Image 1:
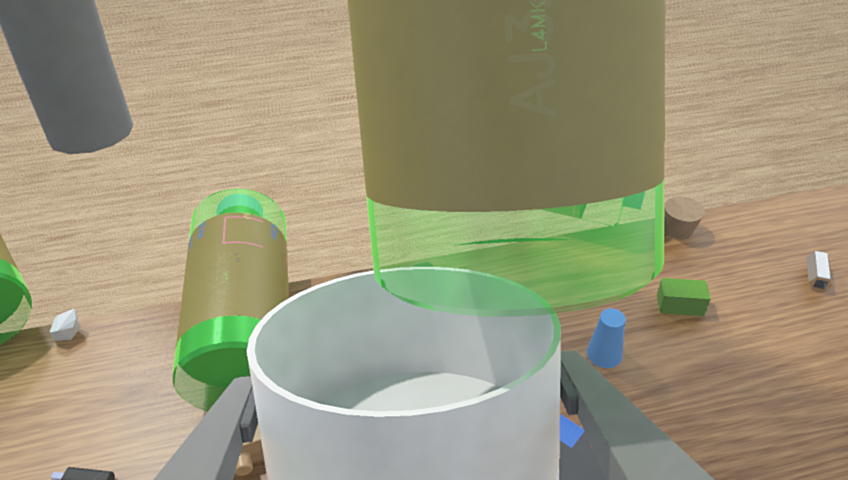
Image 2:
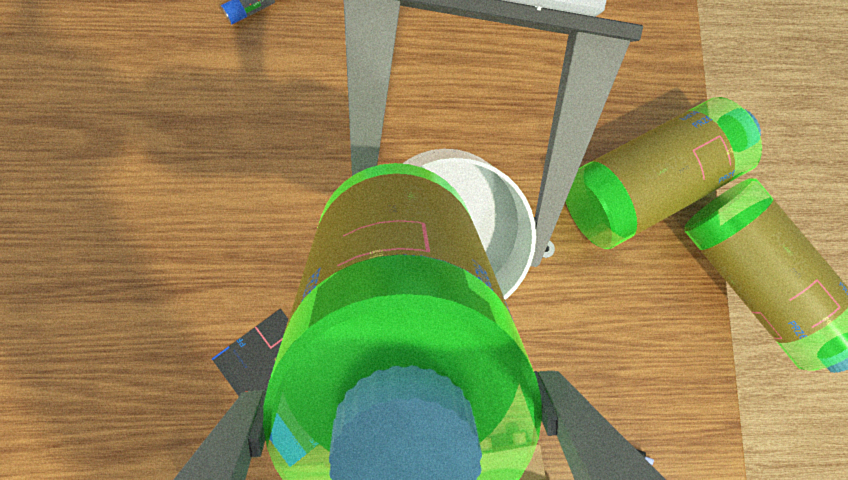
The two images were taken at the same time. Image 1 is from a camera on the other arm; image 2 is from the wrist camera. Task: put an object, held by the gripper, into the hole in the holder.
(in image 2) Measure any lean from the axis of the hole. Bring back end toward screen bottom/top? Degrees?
Toward screen top, 6°

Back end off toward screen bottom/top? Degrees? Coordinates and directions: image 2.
Toward screen bottom, 6°

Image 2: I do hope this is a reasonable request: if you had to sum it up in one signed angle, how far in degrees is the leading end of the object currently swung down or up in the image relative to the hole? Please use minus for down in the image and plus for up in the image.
+6°

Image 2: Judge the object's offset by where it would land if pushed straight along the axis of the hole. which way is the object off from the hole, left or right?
left

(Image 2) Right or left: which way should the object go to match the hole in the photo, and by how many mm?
Right, 23.2 mm

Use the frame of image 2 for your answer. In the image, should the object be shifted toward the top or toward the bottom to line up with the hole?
Toward the bottom
